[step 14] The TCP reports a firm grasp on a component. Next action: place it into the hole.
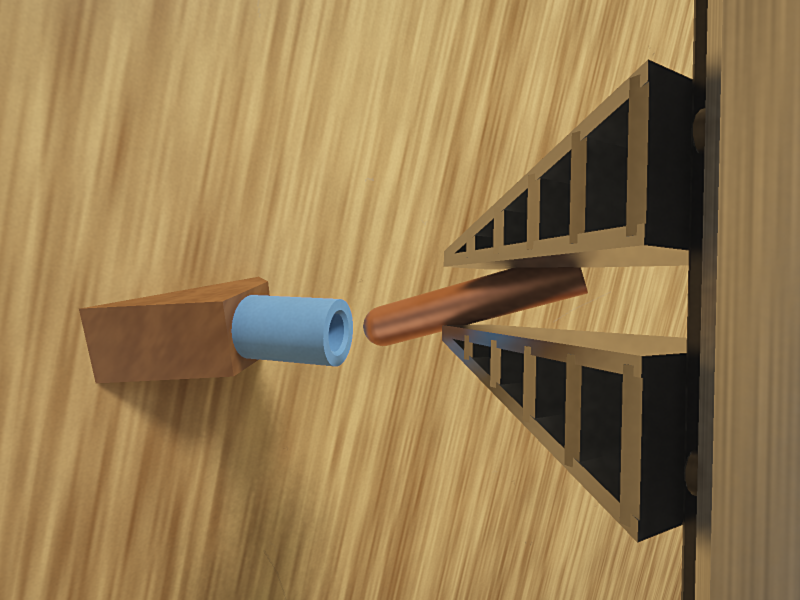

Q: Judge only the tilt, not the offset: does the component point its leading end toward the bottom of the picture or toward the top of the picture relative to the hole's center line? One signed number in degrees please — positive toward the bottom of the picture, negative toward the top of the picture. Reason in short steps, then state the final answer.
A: Leading end at (365, 330)
30 mm back along its center line: (498, 294)
If it were straight, that would be at (503, 340)
The difference has a component of 45.2 px toward the top of the picture
At about 4.97 px/mm, that's 45.2 / 4.97 = 9.1 mm
Its tail end leans asin(9.1 / 30) = 18° that way, so its leading end points toward the bottom of the picture
Answer: +18
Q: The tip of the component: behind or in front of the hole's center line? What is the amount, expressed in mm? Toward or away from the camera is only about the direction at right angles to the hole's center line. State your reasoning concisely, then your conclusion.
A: Leading end at (365, 330), hole at (339, 332)
Gap along the axis ≈ 9.0 mm
Pushed straight in, it lands at (328, 328)
Its miss has a component of 10.4 px toward the viewer
Scale that way ≈ 1.93 px/mm
Offset = 10.4 / 1.93 = 5.4 mm
Answer: in front, 5.4 mm
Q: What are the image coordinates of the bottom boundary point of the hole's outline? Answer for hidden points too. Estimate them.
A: (337, 352)
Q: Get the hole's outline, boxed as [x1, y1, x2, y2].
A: [330, 313, 347, 352]
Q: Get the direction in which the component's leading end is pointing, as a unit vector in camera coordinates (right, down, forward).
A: [-0.91, 0.27, 0.31]
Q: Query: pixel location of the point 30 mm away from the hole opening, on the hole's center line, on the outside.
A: (464, 341)
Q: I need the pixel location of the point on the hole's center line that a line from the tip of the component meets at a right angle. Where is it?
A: (374, 335)
